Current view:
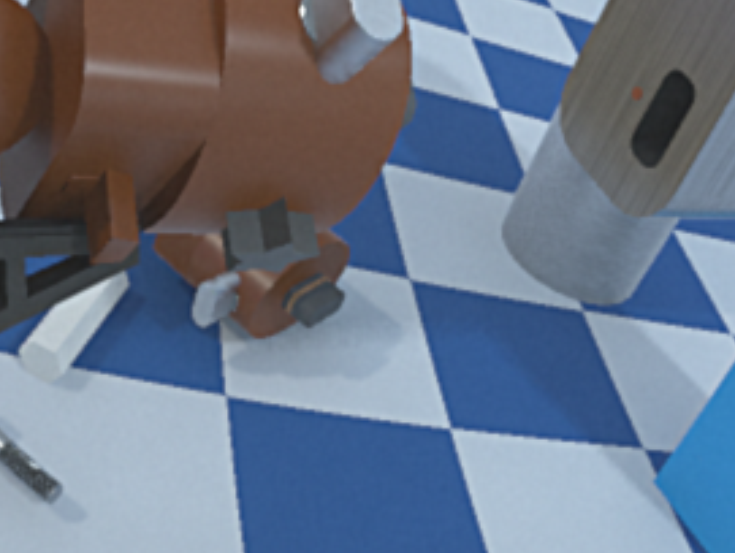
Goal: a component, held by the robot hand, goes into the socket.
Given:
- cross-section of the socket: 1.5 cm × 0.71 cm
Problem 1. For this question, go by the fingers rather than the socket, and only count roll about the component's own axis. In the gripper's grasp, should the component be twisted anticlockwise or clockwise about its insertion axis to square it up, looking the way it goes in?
Clockwise
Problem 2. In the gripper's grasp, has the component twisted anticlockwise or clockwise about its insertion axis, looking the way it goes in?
Anticlockwise
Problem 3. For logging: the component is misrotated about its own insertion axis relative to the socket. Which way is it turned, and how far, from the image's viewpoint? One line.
clockwise 30 degrees
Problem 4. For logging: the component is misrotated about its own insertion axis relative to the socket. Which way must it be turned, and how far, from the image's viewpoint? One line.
counterclockwise 30 degrees
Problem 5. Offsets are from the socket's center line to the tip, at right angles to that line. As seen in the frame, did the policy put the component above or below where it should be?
Below
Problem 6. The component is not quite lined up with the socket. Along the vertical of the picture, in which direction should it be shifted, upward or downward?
Upward
